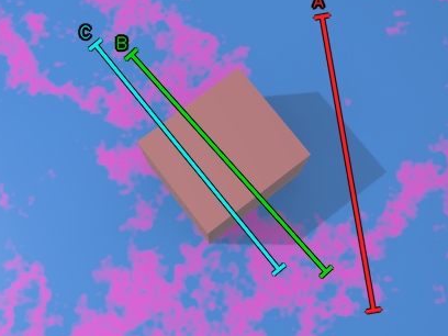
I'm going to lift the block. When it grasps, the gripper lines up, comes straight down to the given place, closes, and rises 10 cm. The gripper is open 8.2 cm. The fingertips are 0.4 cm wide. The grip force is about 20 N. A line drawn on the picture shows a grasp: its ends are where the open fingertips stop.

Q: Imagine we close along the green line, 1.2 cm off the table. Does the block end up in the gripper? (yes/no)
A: yes
